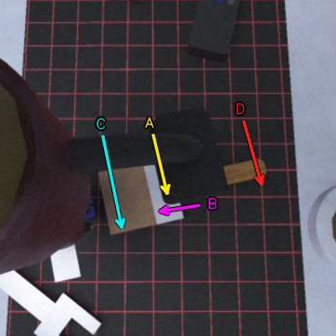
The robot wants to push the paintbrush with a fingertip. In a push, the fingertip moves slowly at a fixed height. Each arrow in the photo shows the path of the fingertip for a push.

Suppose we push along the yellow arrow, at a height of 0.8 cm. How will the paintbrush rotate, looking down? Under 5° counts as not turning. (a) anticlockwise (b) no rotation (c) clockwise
b

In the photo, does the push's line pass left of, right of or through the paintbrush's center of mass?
Through it

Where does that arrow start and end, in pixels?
From (153, 135) to (167, 193)
